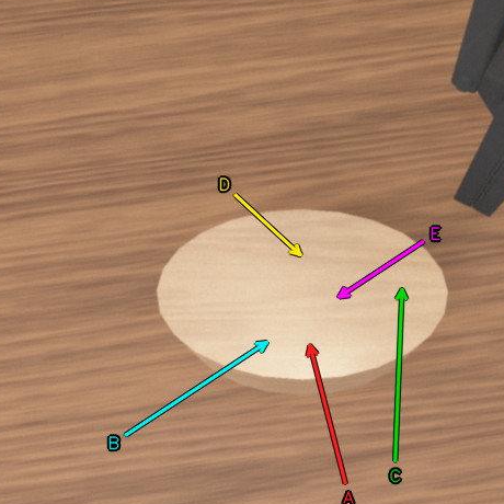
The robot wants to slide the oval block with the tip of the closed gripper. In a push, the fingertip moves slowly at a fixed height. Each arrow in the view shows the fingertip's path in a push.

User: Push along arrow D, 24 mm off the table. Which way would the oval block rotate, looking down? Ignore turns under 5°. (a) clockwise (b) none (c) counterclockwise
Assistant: a
